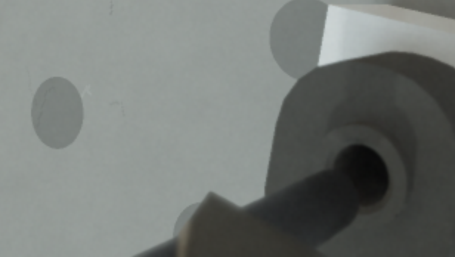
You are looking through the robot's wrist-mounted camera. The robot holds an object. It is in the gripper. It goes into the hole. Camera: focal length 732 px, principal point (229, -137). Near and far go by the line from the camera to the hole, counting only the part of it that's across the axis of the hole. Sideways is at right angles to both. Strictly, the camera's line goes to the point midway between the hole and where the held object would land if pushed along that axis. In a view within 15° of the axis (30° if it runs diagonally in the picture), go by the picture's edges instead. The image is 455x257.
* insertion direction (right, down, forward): [0.49, 0.16, 0.86]

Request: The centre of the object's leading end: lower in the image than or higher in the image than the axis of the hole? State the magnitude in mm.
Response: lower, 0.7 mm

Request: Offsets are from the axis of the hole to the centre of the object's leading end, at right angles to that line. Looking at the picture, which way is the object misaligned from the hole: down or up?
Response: Down
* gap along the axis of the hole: 6.5 mm

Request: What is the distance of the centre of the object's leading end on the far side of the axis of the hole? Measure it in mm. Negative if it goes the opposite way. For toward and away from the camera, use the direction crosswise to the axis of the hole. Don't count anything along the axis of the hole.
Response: 1.9

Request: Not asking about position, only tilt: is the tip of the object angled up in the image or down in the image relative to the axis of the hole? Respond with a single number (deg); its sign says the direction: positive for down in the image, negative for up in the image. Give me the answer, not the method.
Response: 1
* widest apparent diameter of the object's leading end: 54 px
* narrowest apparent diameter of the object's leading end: 44 px

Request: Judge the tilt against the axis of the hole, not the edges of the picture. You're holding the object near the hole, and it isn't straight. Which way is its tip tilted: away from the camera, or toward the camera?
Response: away

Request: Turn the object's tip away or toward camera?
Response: toward
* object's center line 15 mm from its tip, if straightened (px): (284, 229)
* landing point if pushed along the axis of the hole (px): (350, 187)
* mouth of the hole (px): (358, 176)
